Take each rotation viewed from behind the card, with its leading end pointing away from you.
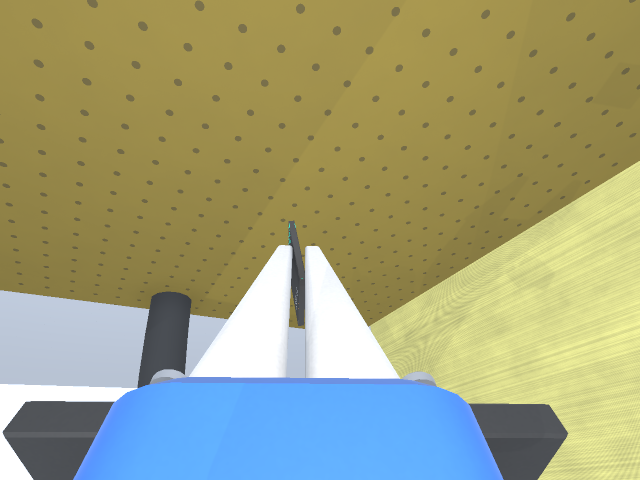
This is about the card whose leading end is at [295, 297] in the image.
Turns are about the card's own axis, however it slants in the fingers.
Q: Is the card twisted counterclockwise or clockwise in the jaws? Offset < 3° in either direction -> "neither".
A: Counterclockwise
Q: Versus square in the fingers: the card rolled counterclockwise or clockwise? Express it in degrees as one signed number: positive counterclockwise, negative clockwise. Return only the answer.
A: 10
